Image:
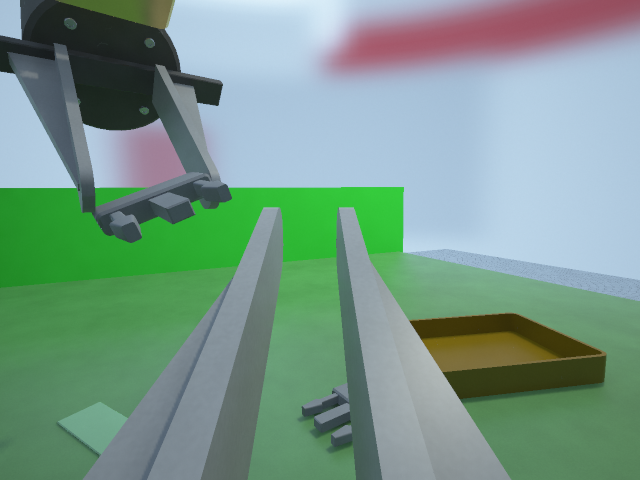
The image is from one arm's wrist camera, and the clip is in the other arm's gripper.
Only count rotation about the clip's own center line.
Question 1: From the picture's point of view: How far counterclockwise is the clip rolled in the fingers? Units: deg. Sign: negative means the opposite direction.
22
